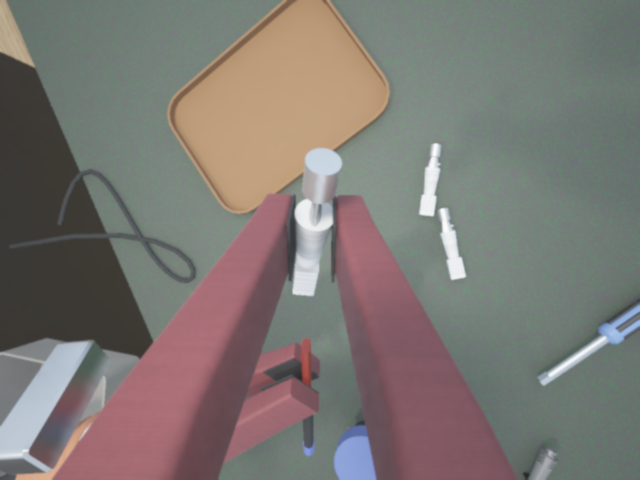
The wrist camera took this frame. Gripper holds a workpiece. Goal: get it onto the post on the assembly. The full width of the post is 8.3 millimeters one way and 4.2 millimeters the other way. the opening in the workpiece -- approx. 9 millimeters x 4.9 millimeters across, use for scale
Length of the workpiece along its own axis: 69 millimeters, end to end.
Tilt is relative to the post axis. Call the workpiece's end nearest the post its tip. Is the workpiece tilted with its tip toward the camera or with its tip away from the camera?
It's tilted 16° with its tip away from the camera.
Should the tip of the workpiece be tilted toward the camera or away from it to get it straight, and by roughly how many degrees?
Toward the camera, 16°
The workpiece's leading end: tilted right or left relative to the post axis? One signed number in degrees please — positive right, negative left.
-5
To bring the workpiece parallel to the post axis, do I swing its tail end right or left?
Left
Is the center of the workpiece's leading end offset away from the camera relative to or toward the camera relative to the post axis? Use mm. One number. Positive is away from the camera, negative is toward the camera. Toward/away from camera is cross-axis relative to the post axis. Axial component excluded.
12.2
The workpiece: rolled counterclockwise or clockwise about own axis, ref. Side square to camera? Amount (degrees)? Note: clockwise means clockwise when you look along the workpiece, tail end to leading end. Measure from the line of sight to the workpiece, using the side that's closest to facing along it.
Counterclockwise, 4°
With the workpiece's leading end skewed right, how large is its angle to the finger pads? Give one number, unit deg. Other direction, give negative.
-7
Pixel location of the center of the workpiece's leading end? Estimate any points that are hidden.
(304, 281)
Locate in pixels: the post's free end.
(306, 345)
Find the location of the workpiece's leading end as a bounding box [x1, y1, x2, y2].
[292, 268, 315, 296]
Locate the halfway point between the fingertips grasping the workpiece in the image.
(314, 221)
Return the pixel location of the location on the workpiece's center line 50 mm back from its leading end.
(316, 206)
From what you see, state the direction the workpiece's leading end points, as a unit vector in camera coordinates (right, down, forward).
[-0.11, 0.58, 0.80]
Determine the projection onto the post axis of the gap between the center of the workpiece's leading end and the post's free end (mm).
29.6 mm
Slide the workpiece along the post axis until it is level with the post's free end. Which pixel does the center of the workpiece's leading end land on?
(305, 324)
